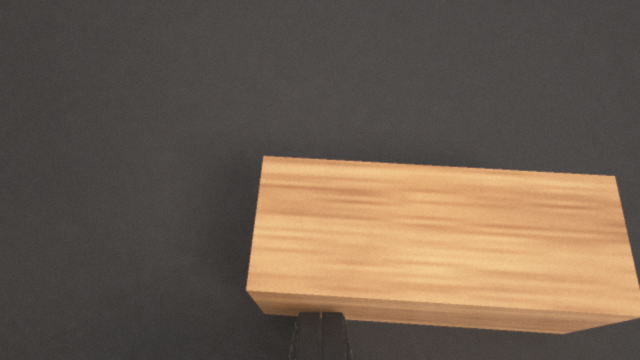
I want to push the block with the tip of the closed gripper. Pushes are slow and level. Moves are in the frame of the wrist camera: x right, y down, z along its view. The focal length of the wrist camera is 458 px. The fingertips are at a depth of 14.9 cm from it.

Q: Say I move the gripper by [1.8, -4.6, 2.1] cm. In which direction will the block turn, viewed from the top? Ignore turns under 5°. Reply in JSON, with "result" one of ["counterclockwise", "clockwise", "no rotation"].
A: {"result": "clockwise"}

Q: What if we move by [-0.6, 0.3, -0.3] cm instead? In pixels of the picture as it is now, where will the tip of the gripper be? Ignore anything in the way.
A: [301, 344]

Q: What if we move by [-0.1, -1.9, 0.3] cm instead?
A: [317, 273]
